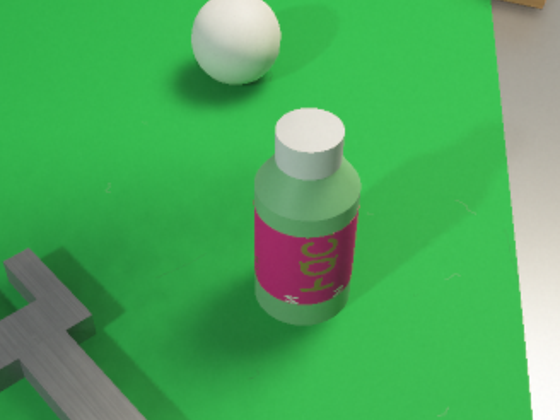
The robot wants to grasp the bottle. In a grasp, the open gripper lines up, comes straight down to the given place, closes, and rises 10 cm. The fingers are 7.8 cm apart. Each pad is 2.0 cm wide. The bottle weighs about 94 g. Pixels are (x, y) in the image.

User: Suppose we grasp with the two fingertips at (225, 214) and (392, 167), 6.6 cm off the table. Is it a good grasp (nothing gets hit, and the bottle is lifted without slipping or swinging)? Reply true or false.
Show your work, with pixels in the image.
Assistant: Way in: clear.
The fingers overlap it by 3.1 cm from their tips.
Width at the pads: 4.4 cm
Once gripped, the pads press on it head-on.
Weight: about 94 g
Center of mass: (305, 226), 0.3 cm horizontally from the middle of where it's gripped
The pads can hold that.
Answer: true
